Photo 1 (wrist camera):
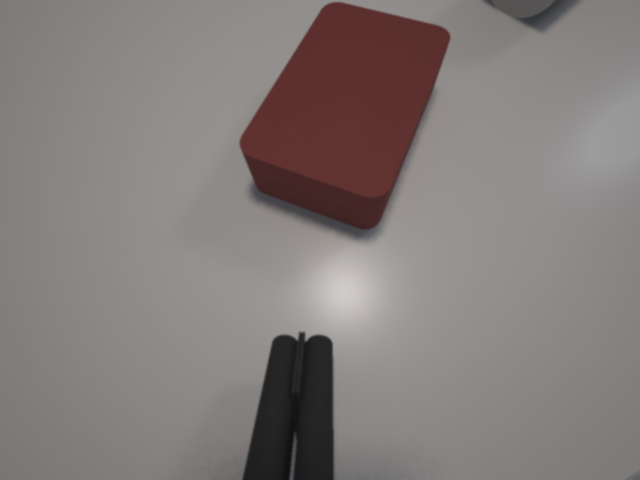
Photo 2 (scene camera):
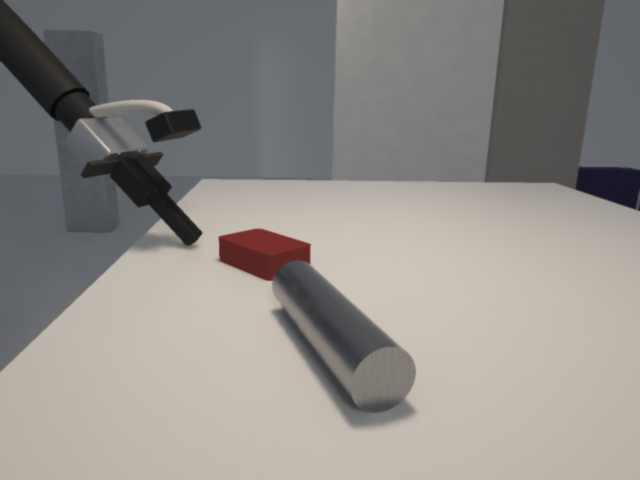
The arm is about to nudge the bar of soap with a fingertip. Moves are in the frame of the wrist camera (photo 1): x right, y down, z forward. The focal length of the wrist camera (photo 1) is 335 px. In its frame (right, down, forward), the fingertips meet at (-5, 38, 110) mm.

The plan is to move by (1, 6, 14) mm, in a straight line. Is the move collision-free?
No
